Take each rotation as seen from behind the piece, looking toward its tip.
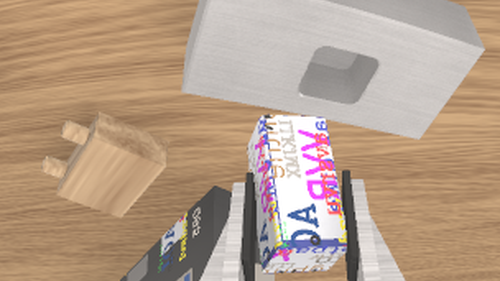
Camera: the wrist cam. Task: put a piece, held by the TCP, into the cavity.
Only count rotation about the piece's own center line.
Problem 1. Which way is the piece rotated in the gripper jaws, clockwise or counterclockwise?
clockwise

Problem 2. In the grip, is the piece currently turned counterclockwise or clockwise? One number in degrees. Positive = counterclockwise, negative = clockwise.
-18
